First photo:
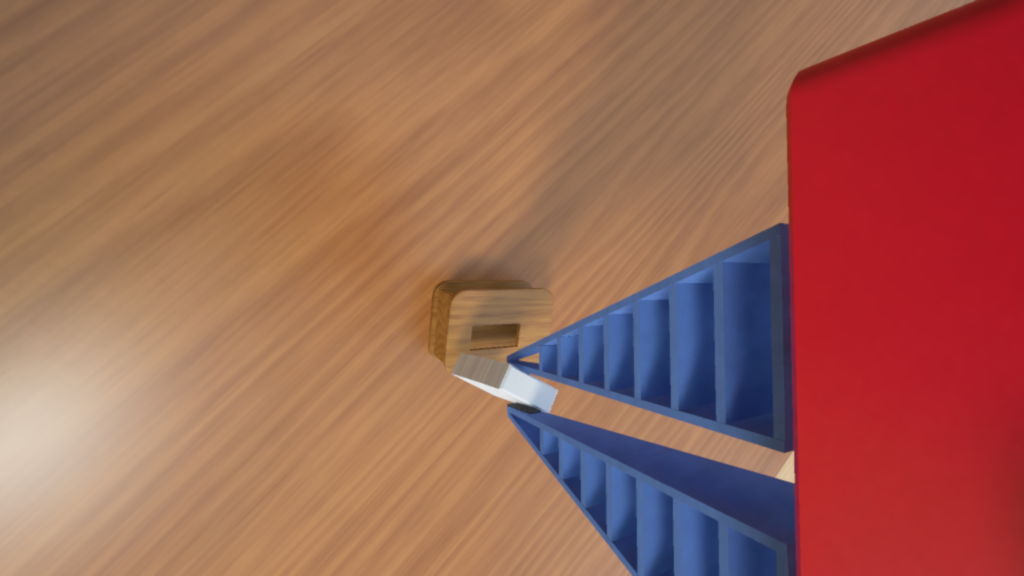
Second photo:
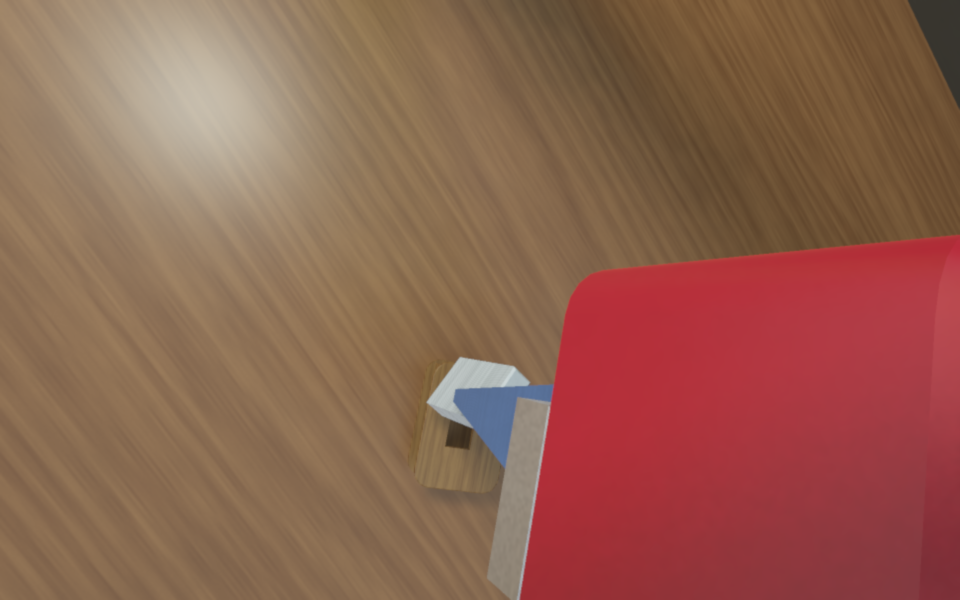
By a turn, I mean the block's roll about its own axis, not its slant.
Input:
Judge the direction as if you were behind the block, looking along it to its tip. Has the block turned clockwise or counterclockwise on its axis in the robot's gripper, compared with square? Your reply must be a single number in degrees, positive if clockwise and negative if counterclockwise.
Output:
29
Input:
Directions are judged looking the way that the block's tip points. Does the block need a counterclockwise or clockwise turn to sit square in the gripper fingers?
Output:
Counterclockwise
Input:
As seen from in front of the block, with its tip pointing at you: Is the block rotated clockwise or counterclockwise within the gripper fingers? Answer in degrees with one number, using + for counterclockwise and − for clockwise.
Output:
29
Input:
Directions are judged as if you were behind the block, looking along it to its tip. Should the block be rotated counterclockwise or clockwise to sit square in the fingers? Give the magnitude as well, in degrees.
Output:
Counterclockwise, 29°
